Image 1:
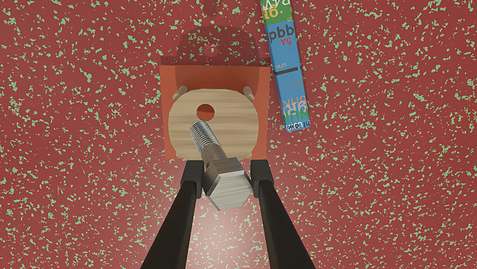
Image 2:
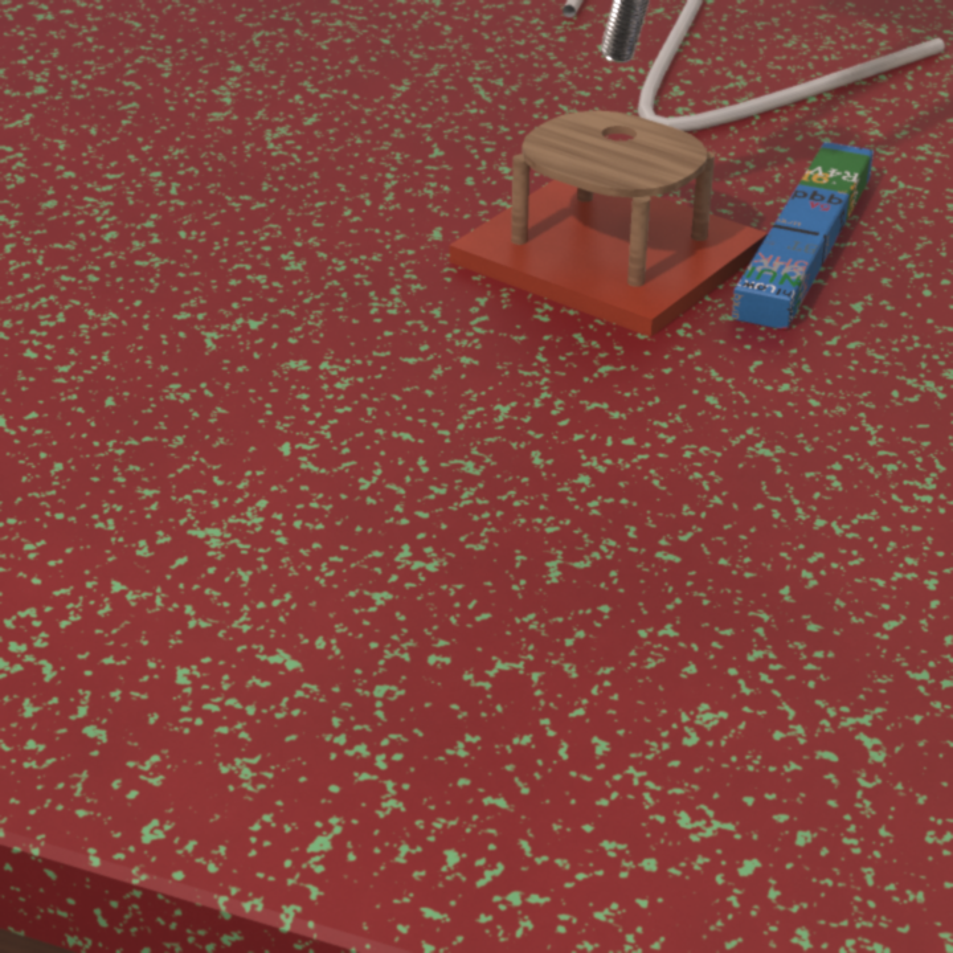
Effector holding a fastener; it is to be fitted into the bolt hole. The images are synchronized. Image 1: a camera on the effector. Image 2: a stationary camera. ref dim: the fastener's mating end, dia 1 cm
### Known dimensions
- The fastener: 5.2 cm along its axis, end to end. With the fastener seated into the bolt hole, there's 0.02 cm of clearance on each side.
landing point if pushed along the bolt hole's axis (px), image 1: (203, 115)
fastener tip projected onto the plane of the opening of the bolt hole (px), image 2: (612, 134)
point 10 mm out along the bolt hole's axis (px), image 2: (620, 102)
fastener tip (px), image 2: (616, 52)
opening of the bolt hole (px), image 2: (619, 133)
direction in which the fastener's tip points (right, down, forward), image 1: [-0.33, -0.43, 0.84]
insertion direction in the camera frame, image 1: [-0.04, -0.33, 0.94]
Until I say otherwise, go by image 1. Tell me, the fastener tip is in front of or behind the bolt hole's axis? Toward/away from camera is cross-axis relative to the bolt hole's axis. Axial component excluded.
behind
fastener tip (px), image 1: (199, 129)
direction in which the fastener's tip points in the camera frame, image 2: [-0.17, 0.61, 0.77]
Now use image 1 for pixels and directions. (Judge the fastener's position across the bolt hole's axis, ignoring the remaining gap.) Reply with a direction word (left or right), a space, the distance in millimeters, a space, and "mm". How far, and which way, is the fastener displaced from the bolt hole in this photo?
left 0.8 mm
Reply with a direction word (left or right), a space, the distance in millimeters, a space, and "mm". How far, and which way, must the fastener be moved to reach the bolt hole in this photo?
right 0.8 mm
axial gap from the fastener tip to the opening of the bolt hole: 25.6 mm
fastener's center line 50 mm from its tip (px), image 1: (230, 188)
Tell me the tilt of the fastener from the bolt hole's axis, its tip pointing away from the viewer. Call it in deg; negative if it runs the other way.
-3
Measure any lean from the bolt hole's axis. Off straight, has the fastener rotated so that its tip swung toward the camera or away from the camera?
Toward the camera
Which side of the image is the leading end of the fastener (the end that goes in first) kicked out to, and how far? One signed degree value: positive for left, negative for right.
18°
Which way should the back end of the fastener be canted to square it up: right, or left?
It should be canted left.
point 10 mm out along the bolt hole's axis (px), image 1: (204, 117)
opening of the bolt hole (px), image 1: (205, 112)
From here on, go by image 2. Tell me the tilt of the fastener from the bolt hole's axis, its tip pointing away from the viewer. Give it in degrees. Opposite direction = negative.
16
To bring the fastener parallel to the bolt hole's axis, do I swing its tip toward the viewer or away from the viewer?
toward
